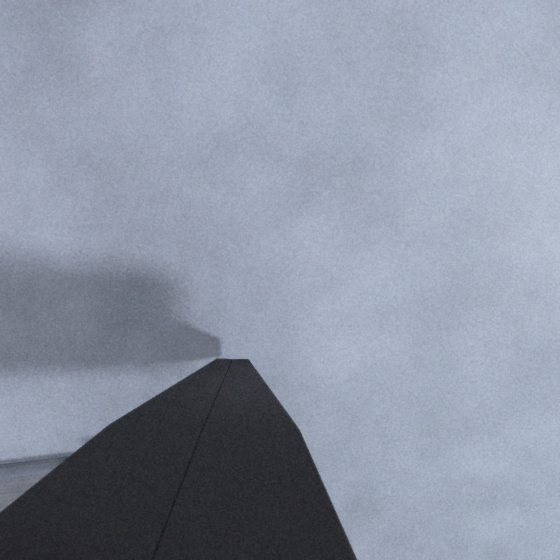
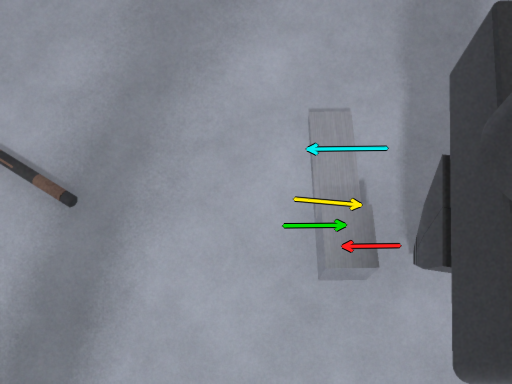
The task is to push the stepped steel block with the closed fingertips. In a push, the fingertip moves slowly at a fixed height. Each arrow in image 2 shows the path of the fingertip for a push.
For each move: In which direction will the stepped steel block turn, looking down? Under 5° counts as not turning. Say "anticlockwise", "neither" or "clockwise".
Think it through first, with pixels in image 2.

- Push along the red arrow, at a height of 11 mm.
Center of mass: (340, 213)
Path: (399, 245) to (343, 246)
Looking along the push, its line passes 22 mm left of the center of mass.
Pushing on the left turns it clockwise.
Answer: clockwise
